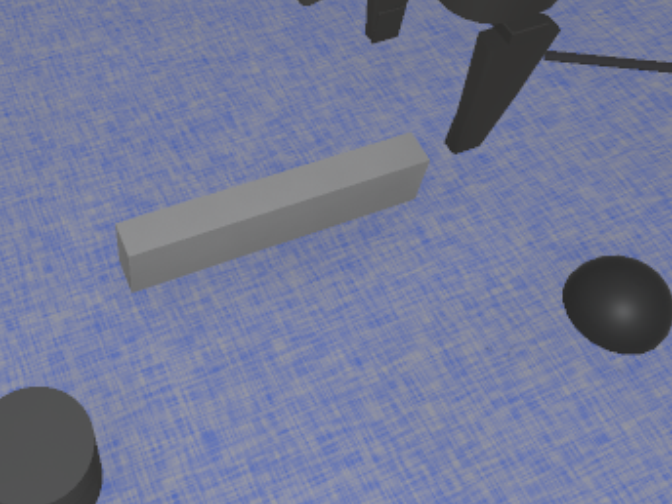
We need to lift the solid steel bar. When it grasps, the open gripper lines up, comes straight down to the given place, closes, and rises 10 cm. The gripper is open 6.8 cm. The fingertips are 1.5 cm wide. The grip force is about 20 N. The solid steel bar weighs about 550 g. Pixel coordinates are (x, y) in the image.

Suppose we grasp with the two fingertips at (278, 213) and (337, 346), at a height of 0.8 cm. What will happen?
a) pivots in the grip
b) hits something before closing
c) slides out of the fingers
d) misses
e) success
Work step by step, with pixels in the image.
Way in: a finger hits the solid steel bar at (268, 187).
Answer: b
